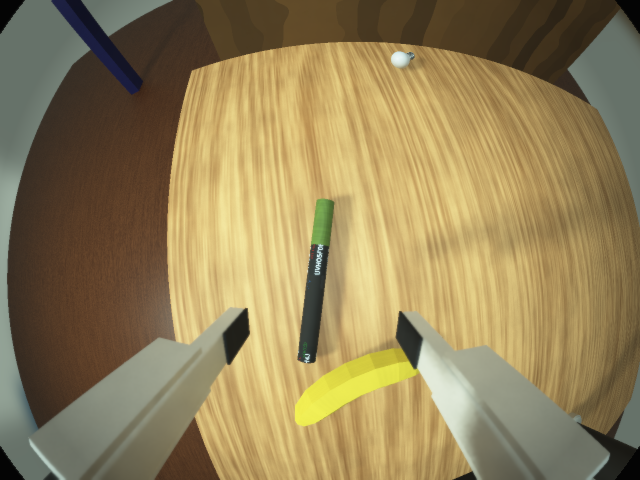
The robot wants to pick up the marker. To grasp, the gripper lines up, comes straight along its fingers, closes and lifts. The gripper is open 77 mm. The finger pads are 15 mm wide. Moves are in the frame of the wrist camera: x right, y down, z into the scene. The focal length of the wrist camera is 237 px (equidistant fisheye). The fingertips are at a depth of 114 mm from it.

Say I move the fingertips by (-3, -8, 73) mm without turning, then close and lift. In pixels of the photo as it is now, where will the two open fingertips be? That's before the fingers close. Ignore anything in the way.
(270, 282) and (365, 284)

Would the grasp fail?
Yes.
